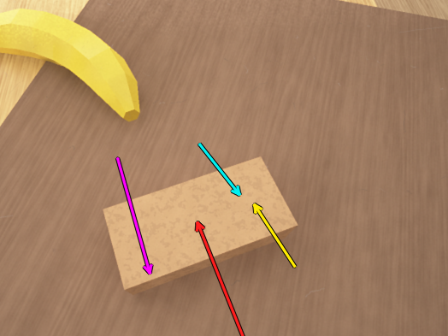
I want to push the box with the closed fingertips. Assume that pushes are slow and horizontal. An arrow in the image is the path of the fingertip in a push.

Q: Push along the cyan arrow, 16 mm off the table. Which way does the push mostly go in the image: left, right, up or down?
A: down

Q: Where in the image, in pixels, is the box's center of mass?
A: (198, 224)

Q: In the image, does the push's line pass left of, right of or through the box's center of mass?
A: Right of it

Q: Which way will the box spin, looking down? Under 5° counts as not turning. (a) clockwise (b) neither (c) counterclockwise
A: a
